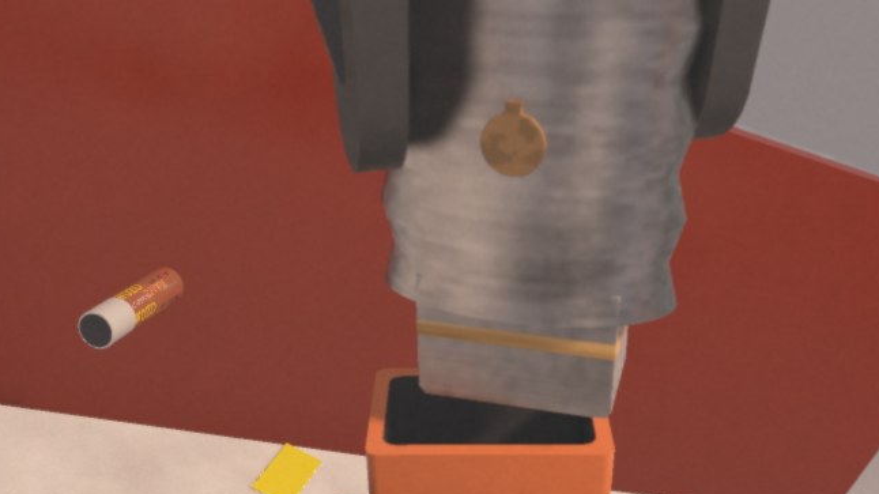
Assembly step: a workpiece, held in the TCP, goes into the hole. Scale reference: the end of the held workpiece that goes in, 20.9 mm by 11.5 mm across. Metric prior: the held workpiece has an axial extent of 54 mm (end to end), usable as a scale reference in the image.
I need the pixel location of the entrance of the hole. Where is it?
(488, 408)
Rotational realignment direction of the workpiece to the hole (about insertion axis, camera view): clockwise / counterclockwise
counterclockwise
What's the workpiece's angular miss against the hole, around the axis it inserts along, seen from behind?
15.2 degrees clockwise
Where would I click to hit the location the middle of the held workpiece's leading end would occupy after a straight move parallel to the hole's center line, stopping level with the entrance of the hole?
(522, 419)
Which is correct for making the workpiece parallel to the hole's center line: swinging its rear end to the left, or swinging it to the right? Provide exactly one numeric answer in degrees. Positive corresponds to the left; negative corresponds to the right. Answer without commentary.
0.0
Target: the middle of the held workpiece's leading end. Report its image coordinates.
(523, 379)
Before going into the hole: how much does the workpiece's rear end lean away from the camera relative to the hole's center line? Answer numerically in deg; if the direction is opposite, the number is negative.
0.0
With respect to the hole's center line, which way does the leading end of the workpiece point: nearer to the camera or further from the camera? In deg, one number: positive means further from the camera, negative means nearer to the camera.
0.0
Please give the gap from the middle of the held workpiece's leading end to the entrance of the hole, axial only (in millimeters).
5.4 mm
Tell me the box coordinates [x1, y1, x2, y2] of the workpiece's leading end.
[424, 344, 619, 419]
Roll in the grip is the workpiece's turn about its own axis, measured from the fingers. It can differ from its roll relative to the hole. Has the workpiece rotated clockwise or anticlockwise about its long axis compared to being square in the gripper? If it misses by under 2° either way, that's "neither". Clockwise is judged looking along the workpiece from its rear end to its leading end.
clockwise
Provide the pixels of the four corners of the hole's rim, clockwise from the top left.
(389, 375), (584, 374), (597, 444), (381, 445)
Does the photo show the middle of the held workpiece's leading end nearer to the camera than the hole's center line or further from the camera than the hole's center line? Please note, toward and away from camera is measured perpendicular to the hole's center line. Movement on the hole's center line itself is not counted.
nearer
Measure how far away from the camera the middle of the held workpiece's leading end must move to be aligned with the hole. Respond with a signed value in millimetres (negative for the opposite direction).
+2.1
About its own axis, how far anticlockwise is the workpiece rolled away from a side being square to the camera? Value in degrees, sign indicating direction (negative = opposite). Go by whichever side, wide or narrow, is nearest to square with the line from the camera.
-11.4
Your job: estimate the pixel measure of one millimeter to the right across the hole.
8.6
